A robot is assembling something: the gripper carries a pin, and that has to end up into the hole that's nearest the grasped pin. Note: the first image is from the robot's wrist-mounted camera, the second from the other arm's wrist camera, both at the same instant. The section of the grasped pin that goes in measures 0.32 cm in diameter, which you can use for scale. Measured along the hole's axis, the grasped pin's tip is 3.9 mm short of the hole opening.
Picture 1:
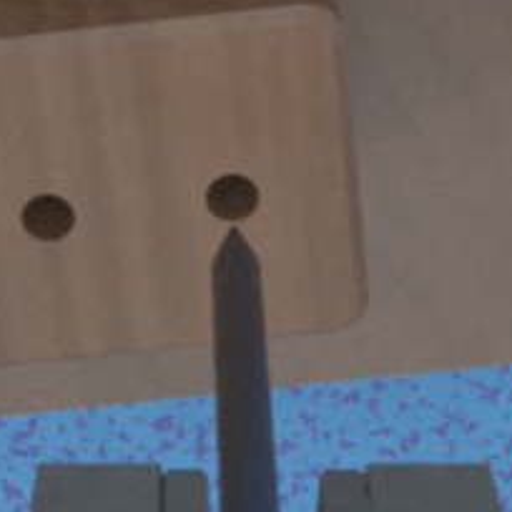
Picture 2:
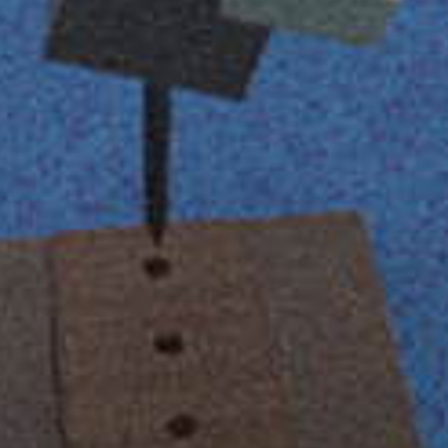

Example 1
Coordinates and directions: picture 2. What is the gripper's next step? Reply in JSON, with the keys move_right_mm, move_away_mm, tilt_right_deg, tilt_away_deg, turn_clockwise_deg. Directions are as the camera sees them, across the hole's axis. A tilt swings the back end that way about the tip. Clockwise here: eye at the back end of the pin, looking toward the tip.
{"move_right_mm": 0.0, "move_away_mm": 0.1, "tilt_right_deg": 0, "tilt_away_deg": 0, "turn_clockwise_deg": 0}
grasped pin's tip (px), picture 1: (233, 228)
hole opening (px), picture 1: (232, 197)
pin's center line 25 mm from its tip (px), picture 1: (247, 484)
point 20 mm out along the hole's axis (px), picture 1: (244, 379)
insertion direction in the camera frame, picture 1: [0.00, -0.40, 0.92]
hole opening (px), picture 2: (156, 267)
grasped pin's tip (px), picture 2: (156, 245)
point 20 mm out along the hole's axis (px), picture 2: (156, 148)
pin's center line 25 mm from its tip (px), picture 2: (156, 91)
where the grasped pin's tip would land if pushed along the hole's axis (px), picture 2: (156, 267)
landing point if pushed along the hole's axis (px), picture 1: (231, 197)
